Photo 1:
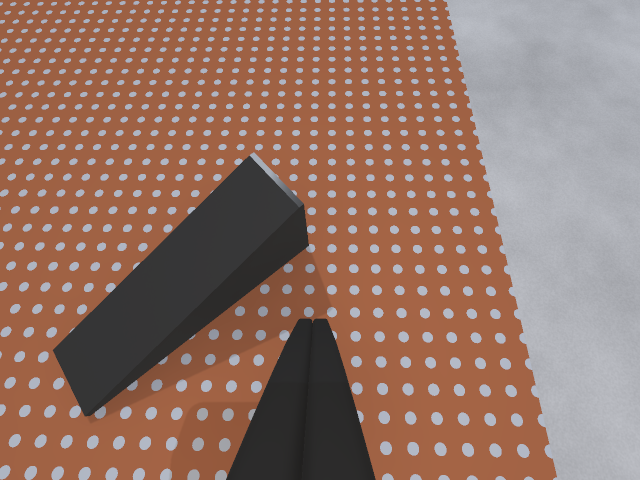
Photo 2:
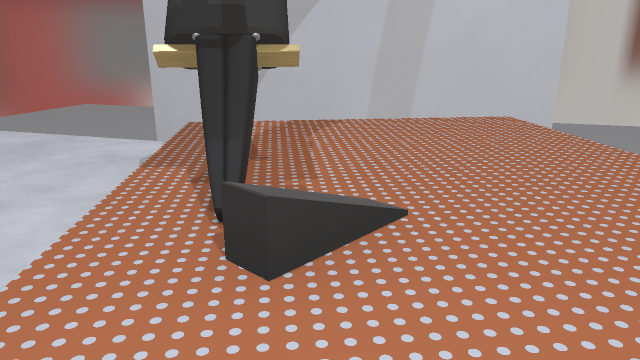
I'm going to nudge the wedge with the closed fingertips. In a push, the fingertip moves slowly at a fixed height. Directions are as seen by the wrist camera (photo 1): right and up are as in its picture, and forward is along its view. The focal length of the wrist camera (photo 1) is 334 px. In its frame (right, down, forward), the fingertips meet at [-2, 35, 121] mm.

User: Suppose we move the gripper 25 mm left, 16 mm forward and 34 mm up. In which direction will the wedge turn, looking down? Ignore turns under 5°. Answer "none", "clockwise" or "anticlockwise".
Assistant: anticlockwise

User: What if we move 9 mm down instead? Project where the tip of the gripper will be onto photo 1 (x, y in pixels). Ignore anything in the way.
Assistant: [313, 360]

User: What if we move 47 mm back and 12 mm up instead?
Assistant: [309, 341]
